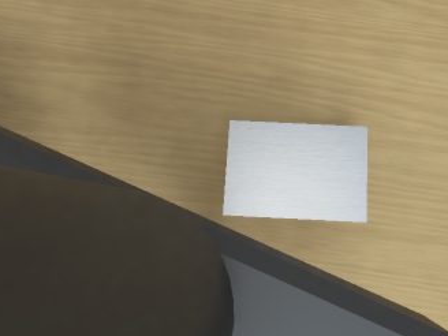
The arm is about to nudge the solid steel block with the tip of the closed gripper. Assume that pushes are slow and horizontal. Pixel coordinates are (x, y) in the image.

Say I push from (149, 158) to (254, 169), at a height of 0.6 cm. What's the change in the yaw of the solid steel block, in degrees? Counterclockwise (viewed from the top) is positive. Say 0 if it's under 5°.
0
